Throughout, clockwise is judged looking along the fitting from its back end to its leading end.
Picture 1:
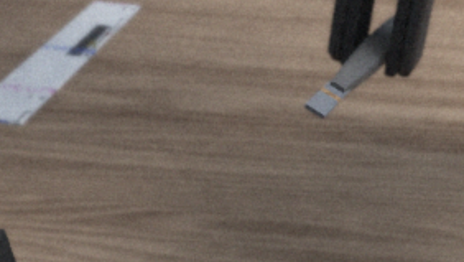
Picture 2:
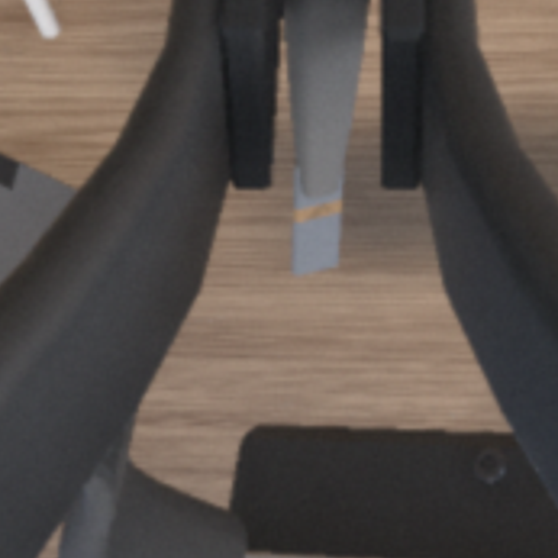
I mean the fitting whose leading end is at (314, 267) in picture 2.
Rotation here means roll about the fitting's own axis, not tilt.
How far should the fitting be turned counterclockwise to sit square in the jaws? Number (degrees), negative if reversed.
-18

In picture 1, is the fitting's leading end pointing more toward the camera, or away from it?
Toward

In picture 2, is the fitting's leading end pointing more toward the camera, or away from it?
Away

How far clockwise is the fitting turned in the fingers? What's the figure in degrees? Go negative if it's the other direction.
-18
